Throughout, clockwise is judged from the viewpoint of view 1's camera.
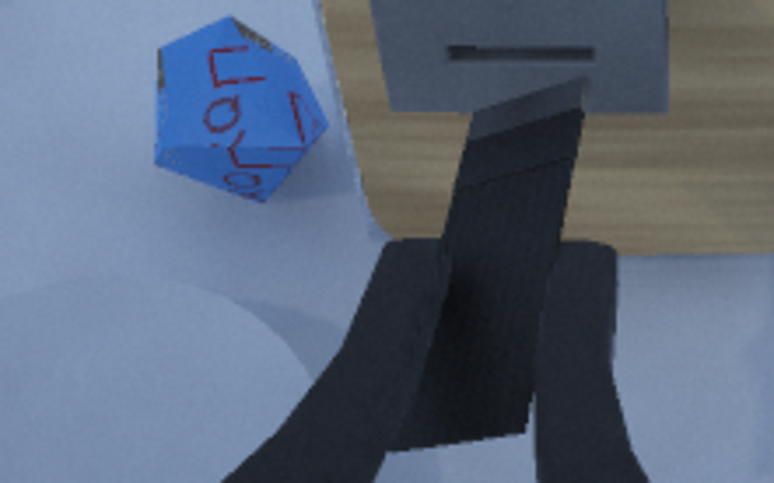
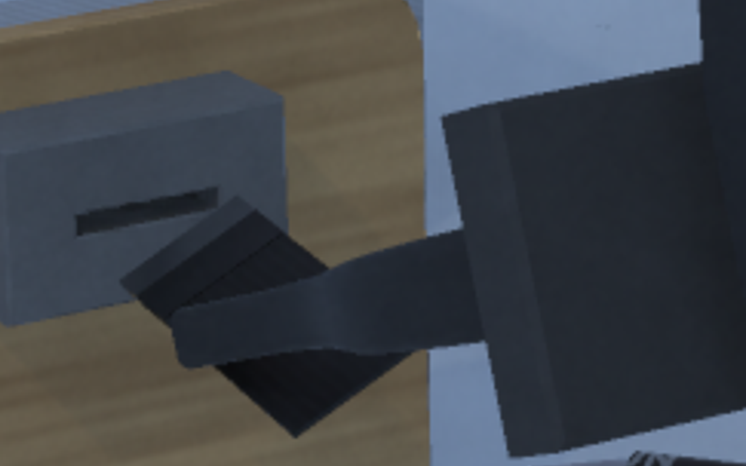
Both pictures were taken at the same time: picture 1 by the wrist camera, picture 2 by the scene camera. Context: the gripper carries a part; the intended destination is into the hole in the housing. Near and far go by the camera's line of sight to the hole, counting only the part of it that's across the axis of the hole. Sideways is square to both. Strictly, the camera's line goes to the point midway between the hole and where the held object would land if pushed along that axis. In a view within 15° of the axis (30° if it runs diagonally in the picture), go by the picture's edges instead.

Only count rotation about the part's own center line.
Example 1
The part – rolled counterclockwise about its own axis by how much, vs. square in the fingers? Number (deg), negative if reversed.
+29

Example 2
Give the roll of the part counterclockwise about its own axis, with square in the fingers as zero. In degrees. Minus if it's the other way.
+29
